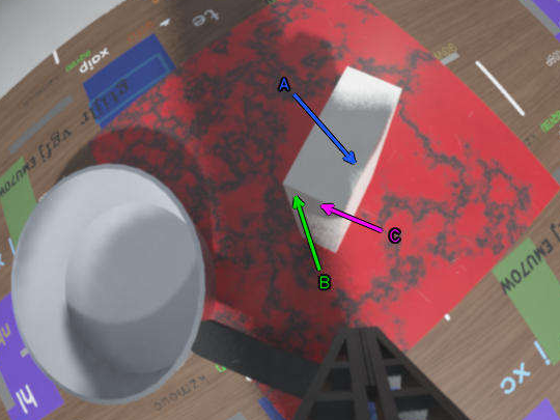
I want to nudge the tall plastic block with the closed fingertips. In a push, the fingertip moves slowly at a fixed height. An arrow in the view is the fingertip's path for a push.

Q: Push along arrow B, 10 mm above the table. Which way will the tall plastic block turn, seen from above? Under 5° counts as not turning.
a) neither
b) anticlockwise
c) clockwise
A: c
